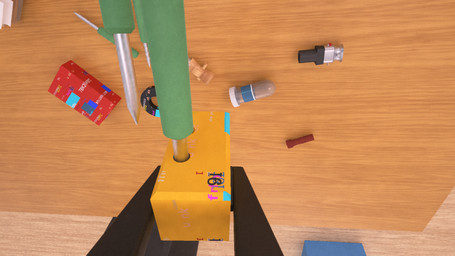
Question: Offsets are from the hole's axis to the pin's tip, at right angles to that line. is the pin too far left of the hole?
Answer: yes
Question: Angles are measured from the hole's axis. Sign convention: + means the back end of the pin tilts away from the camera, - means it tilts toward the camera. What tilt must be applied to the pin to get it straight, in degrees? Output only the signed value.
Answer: -15.0
